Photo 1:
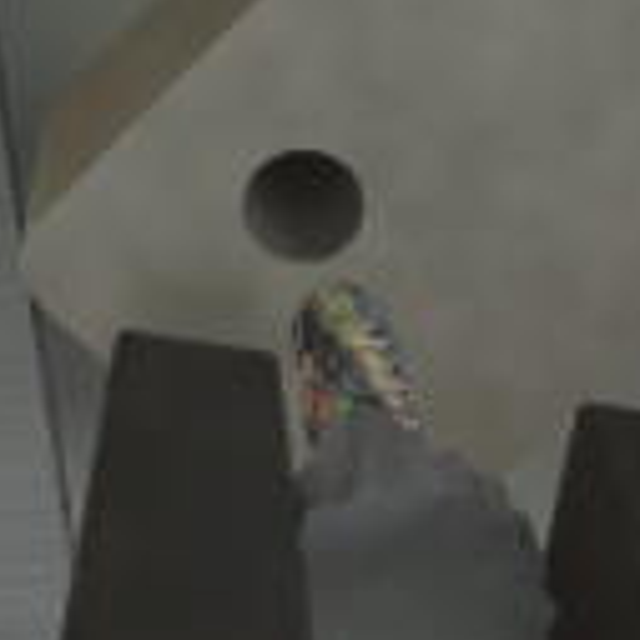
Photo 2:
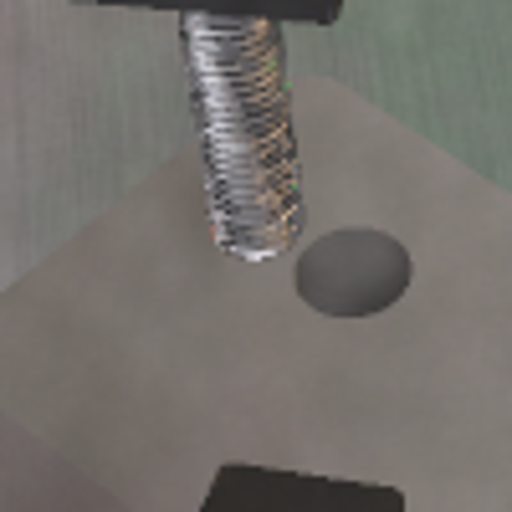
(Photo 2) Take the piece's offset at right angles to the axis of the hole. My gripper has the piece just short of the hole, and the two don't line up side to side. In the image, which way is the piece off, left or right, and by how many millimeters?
Left, 4.5 mm
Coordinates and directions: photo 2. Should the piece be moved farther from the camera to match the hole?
Yes
